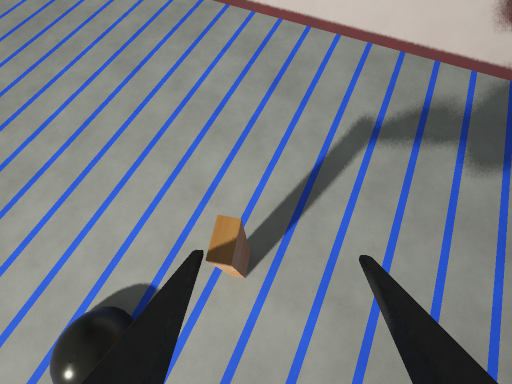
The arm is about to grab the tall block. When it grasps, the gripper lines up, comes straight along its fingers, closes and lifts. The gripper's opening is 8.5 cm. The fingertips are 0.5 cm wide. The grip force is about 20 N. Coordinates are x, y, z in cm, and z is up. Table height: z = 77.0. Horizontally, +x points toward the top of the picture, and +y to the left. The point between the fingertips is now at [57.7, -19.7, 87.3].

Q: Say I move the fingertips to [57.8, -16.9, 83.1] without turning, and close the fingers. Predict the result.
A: It's held firmly, and lifts cleanly.

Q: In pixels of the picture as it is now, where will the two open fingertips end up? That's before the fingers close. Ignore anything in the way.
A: [177, 260] and [295, 264]

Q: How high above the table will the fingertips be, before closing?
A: 6.1 cm
